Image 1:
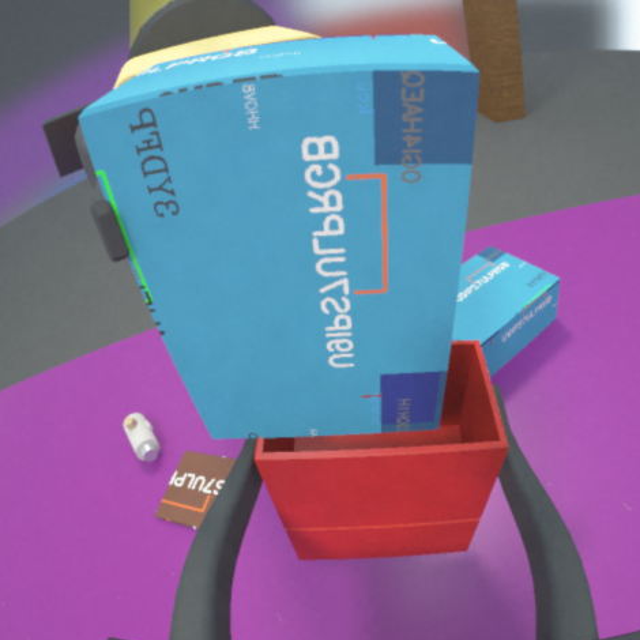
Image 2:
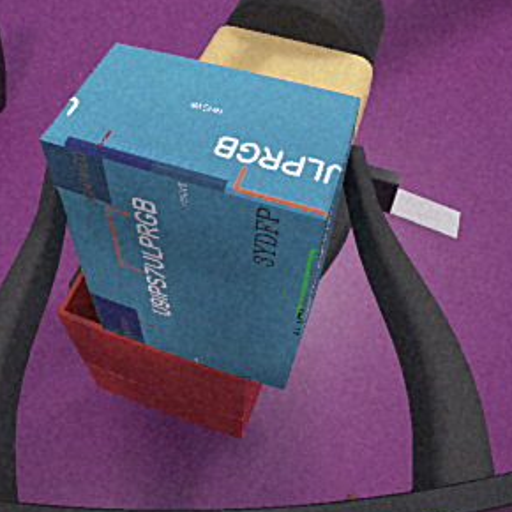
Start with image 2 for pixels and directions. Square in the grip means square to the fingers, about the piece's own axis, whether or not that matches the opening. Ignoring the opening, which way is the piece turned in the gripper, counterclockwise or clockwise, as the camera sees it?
It's turned clockwise in the gripper.

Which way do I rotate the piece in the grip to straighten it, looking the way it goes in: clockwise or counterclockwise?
counterclockwise

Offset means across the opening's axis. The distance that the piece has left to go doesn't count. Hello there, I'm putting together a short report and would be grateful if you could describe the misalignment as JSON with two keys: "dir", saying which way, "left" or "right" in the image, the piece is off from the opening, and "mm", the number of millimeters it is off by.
{"dir": "right", "mm": 12}

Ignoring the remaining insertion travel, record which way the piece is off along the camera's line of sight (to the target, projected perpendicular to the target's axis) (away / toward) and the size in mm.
Toward, 10 mm

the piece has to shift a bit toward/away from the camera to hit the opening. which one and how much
away, 10 mm
